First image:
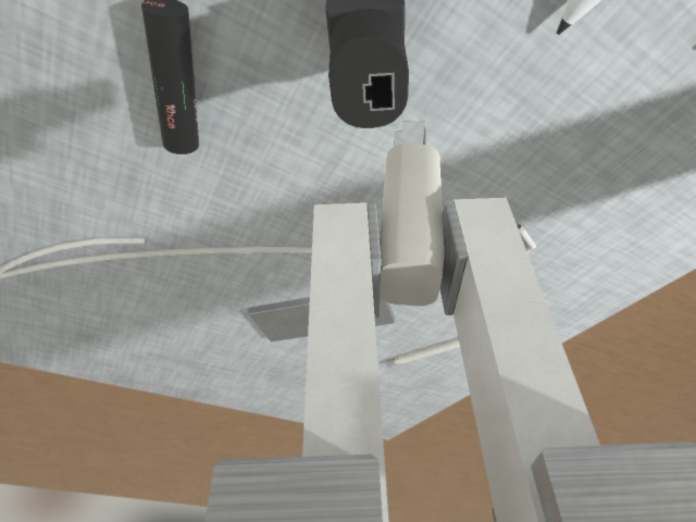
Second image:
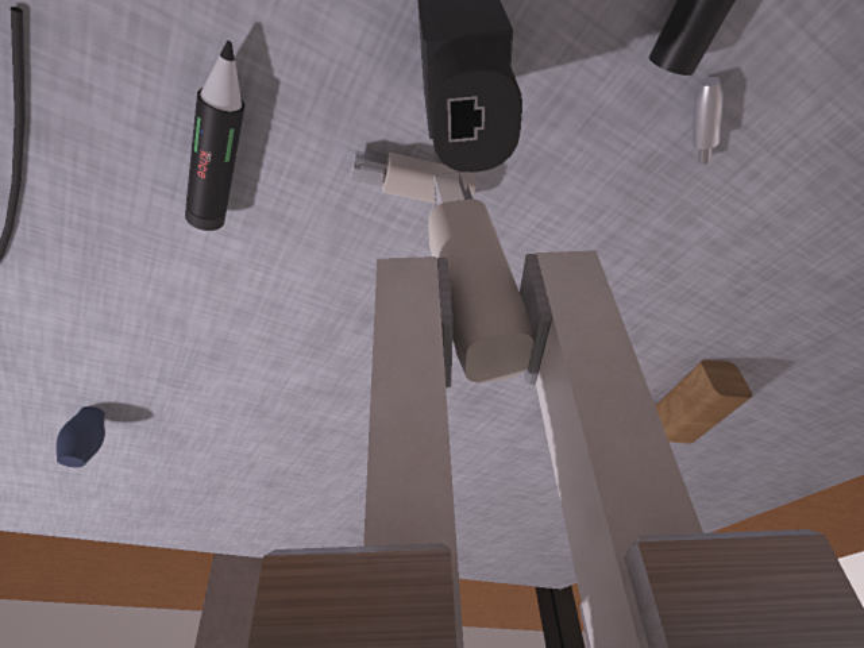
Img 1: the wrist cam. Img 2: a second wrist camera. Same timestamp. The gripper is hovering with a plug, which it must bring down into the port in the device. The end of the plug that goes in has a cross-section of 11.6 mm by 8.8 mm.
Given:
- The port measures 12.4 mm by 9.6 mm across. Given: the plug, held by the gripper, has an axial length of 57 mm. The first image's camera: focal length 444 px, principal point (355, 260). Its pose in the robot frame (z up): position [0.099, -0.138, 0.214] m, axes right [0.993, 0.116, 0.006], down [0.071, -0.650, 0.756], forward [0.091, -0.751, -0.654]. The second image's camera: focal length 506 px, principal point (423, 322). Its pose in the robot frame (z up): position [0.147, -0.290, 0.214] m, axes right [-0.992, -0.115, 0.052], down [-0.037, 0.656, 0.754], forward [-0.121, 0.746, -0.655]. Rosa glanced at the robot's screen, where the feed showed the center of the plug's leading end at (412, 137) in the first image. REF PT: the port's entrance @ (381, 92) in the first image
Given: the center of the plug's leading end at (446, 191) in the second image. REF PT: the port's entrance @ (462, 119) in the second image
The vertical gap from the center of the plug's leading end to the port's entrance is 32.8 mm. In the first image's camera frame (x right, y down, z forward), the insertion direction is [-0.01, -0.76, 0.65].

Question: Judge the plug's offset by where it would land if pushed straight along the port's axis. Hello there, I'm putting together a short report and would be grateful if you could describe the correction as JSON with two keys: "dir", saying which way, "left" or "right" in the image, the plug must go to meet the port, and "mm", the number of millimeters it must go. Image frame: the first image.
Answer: {"dir": "left", "mm": 8.0}

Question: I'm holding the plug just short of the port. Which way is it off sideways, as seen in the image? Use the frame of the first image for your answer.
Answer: Right.

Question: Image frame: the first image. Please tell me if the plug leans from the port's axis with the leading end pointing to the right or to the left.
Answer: right

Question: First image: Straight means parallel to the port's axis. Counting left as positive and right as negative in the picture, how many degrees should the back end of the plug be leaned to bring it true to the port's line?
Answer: -6°

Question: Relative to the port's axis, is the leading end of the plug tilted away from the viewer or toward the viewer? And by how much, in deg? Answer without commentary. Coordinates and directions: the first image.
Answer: away, 1°

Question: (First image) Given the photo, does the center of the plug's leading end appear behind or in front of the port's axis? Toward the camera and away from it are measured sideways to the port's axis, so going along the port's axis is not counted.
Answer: in front

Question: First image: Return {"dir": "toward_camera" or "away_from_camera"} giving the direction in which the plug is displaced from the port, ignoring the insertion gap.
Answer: {"dir": "toward_camera"}

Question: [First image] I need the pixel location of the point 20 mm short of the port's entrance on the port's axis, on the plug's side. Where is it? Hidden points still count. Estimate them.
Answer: (384, 123)

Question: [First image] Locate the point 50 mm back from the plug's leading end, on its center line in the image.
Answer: (410, 262)

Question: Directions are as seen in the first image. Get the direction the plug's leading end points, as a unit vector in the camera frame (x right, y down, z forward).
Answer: [0.09, -0.75, 0.65]

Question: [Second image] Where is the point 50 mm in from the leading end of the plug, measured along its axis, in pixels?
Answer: (490, 333)

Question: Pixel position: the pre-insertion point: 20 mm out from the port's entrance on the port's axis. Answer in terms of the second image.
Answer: (470, 154)

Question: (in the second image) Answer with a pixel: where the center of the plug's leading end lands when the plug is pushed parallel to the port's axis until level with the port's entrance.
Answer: (437, 130)

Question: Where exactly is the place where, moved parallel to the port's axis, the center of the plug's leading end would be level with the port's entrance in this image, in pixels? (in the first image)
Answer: (404, 83)
